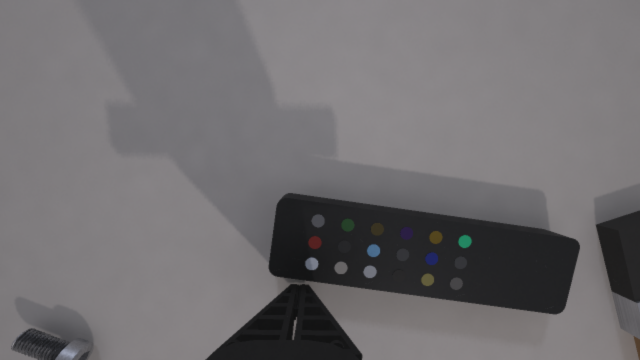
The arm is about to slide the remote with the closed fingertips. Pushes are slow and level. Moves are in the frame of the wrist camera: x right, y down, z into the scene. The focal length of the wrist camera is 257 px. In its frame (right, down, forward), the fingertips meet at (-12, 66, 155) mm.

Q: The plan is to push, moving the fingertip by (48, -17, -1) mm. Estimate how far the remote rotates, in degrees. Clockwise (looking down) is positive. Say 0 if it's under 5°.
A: 9
